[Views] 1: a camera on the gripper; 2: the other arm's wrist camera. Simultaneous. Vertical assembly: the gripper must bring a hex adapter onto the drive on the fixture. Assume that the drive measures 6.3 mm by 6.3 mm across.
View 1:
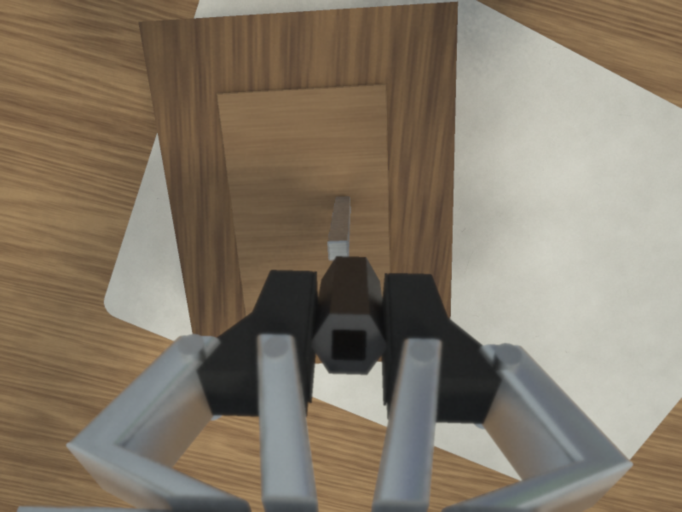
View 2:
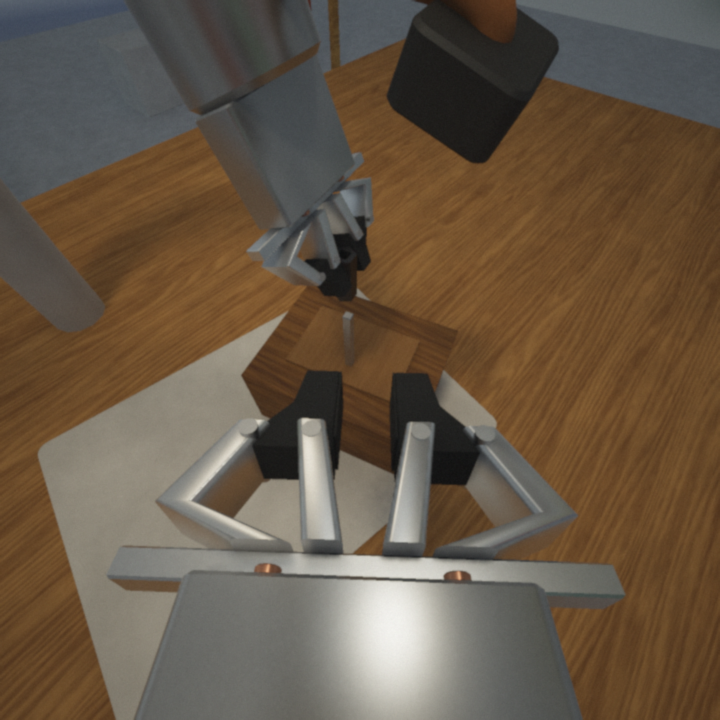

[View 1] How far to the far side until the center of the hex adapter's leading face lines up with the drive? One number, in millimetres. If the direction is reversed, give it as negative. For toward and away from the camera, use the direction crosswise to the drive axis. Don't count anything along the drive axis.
+1.3
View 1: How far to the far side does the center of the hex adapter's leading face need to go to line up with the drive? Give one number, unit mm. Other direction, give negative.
+1.3
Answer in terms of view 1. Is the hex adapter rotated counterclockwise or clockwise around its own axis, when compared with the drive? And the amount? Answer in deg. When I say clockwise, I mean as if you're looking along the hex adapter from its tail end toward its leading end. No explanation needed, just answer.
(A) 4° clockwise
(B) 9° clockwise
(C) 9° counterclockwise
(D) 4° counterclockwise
A
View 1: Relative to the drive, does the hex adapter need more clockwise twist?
No.
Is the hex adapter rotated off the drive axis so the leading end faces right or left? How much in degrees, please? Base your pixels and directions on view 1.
0°
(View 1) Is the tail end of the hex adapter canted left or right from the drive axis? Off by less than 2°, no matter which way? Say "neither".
neither
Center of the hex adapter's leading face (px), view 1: x=350, y=280
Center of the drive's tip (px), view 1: x=338, y=251
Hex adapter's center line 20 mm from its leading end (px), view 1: x=349, y=315
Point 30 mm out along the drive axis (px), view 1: x=334, y=290
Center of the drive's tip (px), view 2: x=348, y=315
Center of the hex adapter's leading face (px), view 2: x=345, y=294
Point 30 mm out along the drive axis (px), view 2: x=347, y=285
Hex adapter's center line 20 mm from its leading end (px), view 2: x=344, y=271
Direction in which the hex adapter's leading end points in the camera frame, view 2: [0.00, 0.55, 0.84]
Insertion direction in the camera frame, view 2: [0.00, 0.55, 0.84]
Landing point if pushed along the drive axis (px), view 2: x=346, y=319
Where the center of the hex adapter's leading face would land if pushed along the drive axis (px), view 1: x=351, y=248
